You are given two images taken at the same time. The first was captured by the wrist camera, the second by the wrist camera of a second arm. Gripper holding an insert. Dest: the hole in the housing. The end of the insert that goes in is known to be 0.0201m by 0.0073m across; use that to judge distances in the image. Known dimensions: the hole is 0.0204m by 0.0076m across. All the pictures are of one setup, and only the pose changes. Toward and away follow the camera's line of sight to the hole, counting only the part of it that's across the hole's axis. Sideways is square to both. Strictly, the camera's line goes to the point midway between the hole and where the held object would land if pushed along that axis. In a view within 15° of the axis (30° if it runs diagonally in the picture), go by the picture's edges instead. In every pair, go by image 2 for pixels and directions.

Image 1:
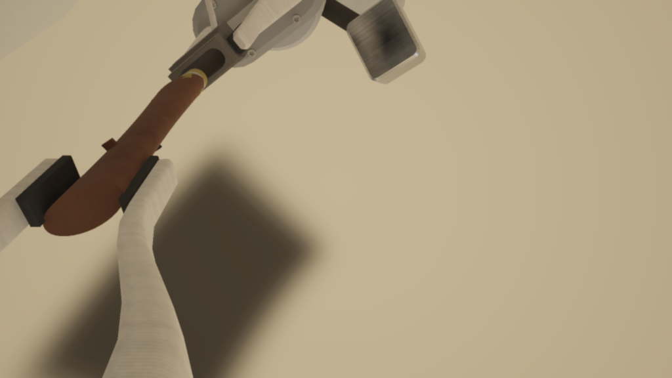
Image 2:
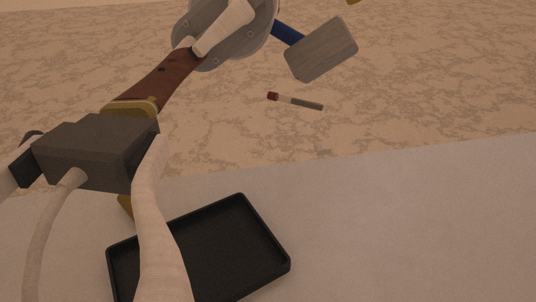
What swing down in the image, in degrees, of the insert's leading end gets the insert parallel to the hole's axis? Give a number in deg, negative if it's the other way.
-2.8
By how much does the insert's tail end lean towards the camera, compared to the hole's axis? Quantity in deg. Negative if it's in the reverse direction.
-3.6
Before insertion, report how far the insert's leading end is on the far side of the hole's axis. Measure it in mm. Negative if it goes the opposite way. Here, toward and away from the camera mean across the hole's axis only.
5.1
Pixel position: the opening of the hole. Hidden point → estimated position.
(127, 130)
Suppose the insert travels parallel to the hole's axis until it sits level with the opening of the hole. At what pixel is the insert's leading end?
(110, 128)
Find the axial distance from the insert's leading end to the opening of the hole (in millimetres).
8.4 mm

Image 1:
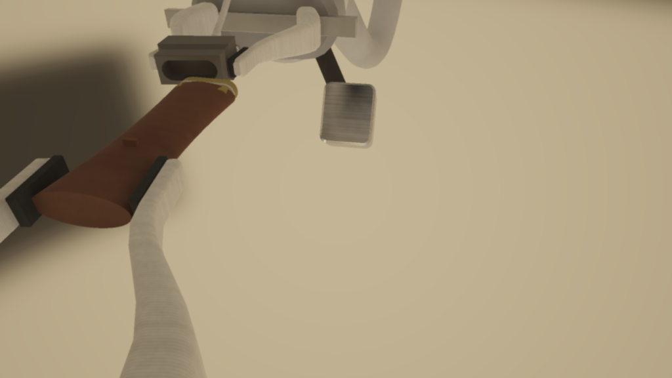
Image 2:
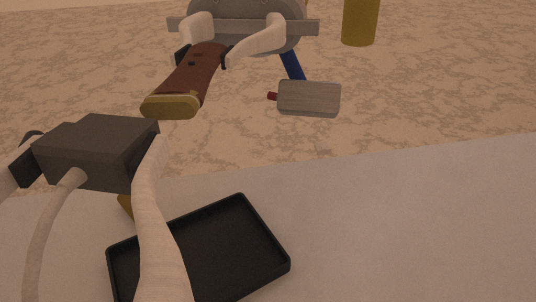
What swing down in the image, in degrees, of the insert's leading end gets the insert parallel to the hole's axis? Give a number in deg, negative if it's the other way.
-5.5
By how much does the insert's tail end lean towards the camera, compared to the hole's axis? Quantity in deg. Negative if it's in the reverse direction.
-6.4
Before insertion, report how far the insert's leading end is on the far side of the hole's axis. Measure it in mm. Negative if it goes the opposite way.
-9.3
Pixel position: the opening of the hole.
(127, 130)
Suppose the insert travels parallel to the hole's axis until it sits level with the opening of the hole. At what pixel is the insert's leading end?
(153, 125)
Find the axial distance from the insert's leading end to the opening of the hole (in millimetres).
10.0 mm

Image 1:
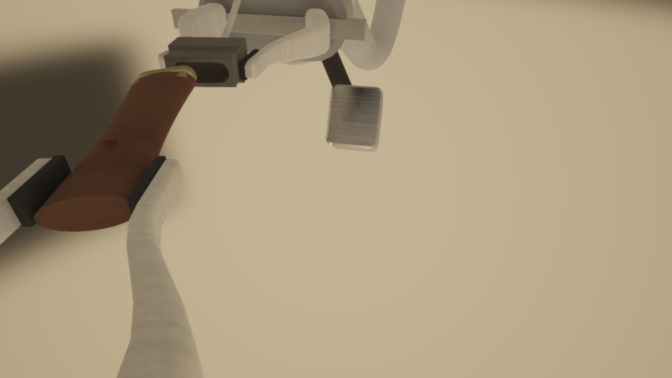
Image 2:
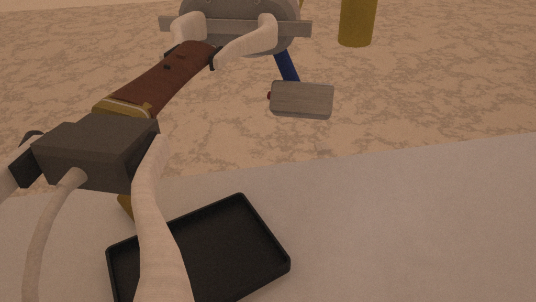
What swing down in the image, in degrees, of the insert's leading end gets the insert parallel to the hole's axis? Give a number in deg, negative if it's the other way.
-0.3
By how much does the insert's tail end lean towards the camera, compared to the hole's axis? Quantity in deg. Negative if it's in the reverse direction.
5.5
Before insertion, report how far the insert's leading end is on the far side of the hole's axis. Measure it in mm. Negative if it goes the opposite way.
7.7
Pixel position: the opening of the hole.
(127, 130)
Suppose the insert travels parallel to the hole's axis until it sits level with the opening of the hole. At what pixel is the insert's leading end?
(103, 129)
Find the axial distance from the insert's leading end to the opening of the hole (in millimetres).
7.0 mm

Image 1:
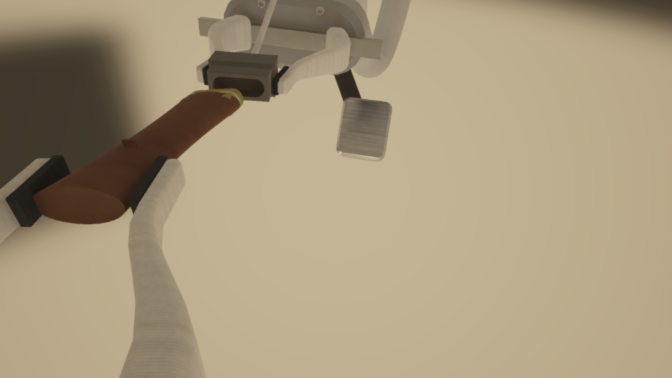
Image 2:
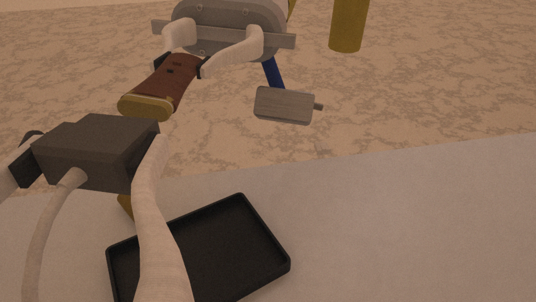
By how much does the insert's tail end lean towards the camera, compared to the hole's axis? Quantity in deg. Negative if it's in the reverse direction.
-10.2
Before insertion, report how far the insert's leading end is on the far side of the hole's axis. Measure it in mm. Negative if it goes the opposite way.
4.3
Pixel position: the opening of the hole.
(127, 130)
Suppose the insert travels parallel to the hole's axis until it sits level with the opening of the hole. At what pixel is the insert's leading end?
(117, 133)
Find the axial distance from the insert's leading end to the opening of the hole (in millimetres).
16.5 mm

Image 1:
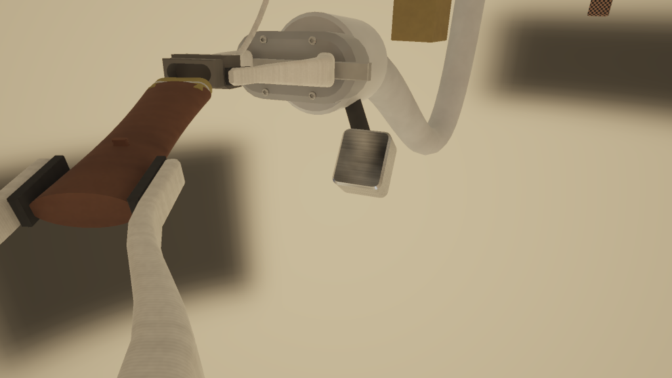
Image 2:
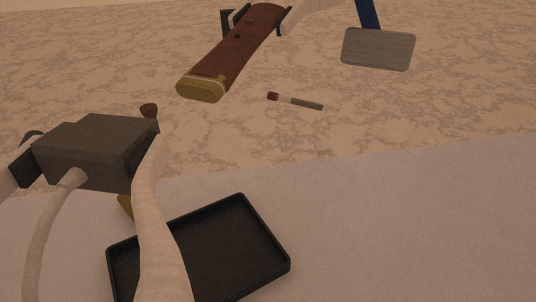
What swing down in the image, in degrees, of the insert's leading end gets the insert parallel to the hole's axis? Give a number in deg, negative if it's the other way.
-2.2
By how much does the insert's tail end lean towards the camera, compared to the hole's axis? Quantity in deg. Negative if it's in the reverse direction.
19.7
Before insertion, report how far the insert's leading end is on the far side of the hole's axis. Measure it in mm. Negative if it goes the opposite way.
-12.1
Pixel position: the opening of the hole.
(127, 130)
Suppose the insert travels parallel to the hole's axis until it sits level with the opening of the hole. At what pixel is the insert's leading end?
(164, 126)
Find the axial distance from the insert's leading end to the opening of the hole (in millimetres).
26.1 mm

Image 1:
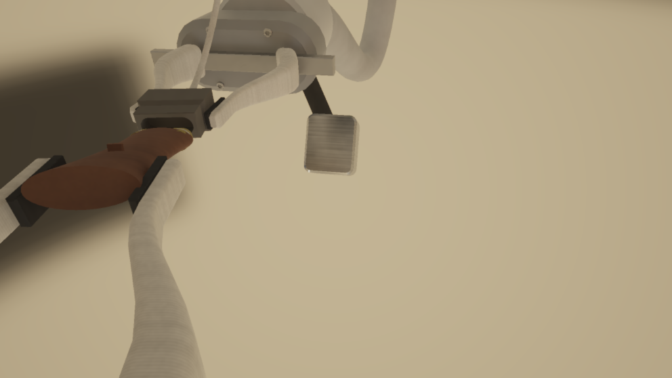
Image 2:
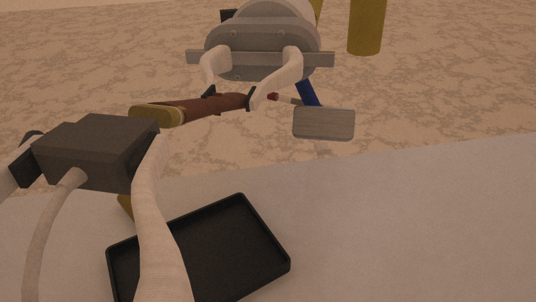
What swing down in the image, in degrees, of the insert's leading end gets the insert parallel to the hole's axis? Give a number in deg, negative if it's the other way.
20.4
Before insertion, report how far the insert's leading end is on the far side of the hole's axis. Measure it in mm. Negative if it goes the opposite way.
-1.9
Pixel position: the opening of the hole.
(127, 130)
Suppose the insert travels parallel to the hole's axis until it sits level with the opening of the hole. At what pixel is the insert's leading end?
(134, 130)
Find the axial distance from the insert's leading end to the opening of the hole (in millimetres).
9.8 mm
